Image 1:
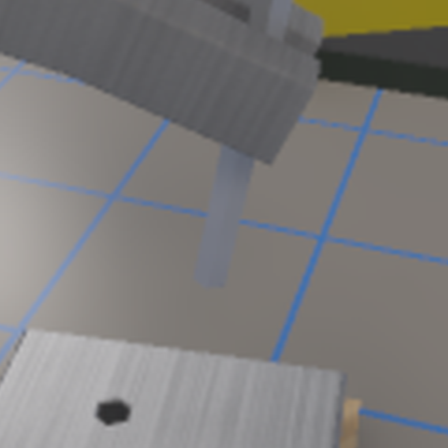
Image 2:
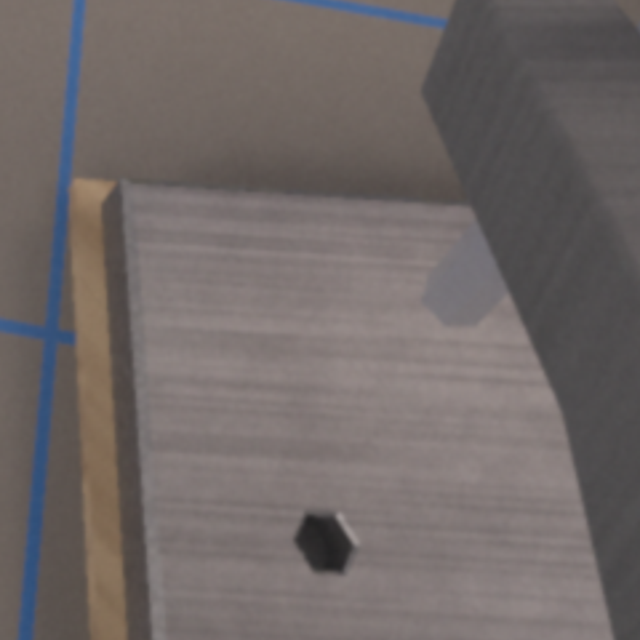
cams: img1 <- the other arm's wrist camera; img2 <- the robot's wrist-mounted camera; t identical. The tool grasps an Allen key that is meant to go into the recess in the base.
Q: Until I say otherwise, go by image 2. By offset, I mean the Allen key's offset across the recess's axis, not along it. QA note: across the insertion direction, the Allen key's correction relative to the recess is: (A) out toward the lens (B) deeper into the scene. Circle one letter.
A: A
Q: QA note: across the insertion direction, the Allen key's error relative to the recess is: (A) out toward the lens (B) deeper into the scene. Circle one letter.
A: B
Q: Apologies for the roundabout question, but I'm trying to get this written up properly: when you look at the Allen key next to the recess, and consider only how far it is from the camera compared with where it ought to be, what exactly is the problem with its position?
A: It's too far from the camera
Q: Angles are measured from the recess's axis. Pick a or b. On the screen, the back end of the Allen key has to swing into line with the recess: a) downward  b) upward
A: a
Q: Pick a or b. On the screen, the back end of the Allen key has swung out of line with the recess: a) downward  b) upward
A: b
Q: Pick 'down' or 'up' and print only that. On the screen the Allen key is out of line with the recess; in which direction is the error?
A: up
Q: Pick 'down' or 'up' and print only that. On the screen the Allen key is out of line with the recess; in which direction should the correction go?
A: down
